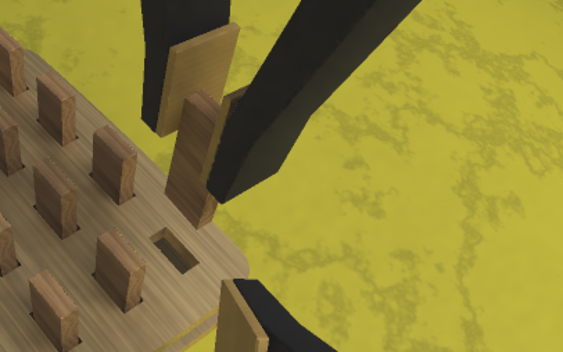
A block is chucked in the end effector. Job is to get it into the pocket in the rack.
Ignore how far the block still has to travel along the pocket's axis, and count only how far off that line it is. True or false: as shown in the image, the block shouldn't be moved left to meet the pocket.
False
